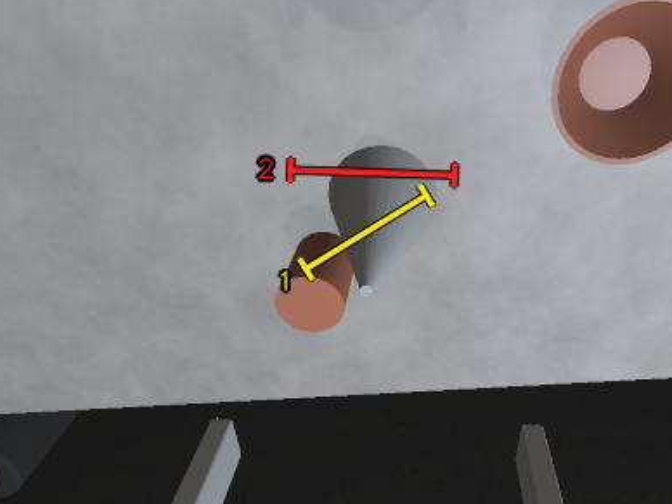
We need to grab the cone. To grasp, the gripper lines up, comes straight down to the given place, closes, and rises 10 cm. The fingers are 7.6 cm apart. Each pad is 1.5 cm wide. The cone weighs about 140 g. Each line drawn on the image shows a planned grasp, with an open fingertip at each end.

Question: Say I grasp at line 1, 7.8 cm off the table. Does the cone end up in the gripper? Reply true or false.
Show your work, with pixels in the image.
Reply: Open fingertips: [305, 268] and [426, 195]
Way in: clear.
The fingers overlap it by 1.1 cm from their tips.
They only catch its edge, so the first finger pushes it aside.
Answer: false
